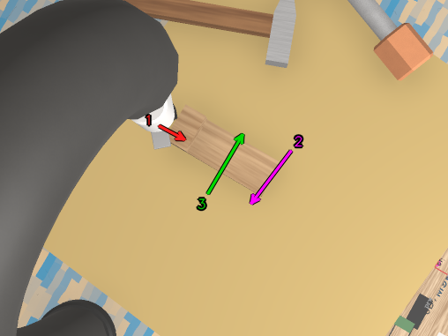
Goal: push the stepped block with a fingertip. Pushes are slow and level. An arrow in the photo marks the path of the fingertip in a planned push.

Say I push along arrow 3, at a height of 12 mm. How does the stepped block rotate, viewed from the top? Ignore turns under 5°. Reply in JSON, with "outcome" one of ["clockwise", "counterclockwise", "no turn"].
{"outcome": "counterclockwise"}
